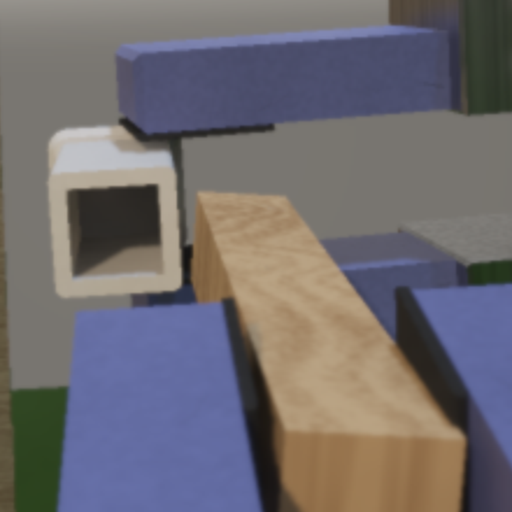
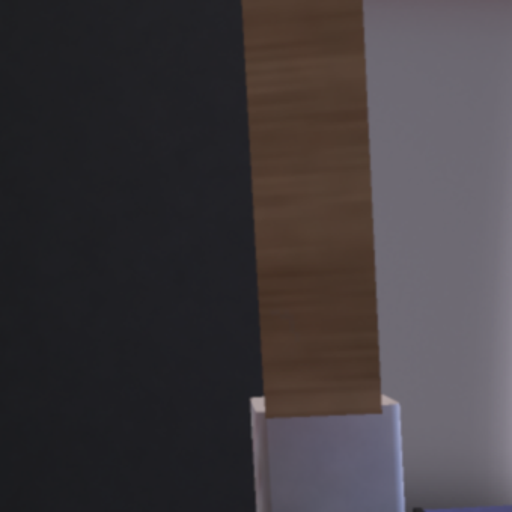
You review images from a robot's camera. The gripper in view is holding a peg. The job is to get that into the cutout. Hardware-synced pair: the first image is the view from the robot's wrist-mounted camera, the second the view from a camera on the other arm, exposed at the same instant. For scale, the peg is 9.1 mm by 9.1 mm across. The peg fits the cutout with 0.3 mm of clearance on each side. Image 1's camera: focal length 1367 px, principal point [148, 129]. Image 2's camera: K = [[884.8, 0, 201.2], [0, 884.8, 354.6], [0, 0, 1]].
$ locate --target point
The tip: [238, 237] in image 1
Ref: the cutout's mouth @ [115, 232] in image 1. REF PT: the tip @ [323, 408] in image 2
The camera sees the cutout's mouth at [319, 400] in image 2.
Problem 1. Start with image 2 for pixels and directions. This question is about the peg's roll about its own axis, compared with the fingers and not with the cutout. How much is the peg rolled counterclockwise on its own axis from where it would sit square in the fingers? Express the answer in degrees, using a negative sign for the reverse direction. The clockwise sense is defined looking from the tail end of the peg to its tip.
-7
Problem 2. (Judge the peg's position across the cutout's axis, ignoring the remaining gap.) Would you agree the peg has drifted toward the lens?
Yes
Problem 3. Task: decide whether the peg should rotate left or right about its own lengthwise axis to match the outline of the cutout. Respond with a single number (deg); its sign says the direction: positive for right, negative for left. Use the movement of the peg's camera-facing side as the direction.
7
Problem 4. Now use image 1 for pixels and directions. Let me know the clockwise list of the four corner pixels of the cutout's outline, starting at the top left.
[65, 189], [158, 183], [164, 274], [72, 280]
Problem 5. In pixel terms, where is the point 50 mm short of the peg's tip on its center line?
[305, 384]
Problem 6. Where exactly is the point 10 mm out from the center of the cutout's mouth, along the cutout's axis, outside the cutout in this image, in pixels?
[113, 252]
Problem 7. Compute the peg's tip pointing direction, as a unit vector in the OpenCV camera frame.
[-0.03, -0.12, 0.99]
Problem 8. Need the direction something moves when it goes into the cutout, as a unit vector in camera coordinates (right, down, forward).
[-0.01, -0.12, 0.99]
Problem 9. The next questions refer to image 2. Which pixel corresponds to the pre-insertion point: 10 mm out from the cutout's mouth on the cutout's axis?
[314, 298]
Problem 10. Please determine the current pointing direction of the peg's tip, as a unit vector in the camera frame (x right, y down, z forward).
[0.06, 1.00, 0.07]
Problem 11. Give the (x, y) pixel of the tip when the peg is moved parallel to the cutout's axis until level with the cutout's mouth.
[323, 417]
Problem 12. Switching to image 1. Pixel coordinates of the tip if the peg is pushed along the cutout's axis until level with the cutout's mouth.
[237, 235]
